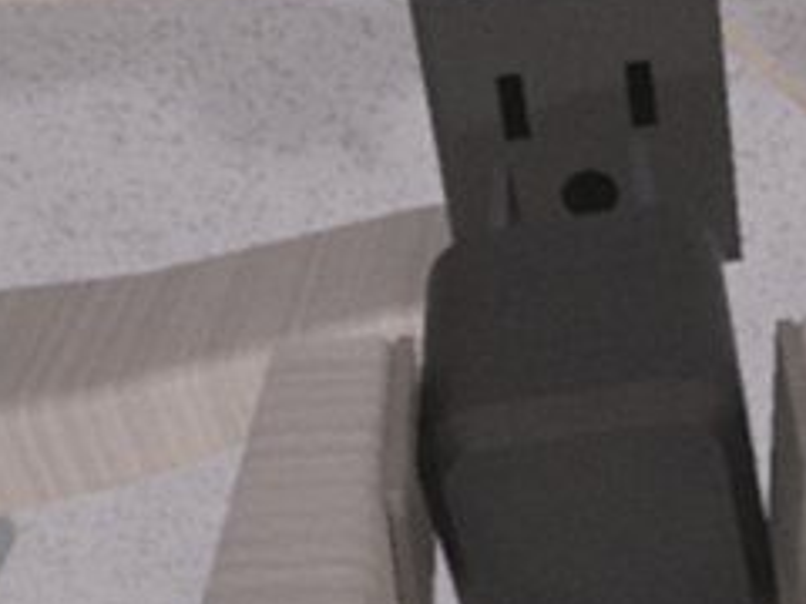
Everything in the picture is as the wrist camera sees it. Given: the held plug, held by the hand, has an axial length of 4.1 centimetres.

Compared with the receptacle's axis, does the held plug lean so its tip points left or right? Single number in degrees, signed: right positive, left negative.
-2
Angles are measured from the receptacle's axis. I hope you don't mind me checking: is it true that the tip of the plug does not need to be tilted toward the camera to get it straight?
Yes
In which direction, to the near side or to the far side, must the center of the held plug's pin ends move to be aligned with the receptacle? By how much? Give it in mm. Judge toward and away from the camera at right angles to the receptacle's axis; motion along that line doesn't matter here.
Far side, 0.3 mm
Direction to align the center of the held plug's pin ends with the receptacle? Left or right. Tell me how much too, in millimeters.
Left, 0.2 mm
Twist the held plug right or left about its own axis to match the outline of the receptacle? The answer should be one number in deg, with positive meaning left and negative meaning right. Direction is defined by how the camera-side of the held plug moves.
-4
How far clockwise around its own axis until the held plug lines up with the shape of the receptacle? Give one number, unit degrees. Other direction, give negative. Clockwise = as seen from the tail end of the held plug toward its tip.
4
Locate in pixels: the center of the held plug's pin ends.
[585, 218]
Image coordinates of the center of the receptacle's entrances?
[583, 145]
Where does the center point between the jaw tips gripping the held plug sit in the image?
[598, 437]
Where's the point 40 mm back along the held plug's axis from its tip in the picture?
[605, 555]
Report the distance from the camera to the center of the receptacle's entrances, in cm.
17.2 cm
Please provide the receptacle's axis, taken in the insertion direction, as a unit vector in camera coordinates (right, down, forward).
[-0.01, -0.46, 0.89]
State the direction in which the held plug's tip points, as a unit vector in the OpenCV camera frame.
[-0.05, -0.54, 0.84]
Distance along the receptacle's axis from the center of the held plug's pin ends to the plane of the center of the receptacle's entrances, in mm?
13.9 mm
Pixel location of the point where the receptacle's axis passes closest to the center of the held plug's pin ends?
[582, 221]
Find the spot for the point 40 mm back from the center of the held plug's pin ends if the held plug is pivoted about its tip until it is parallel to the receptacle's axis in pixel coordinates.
[583, 521]
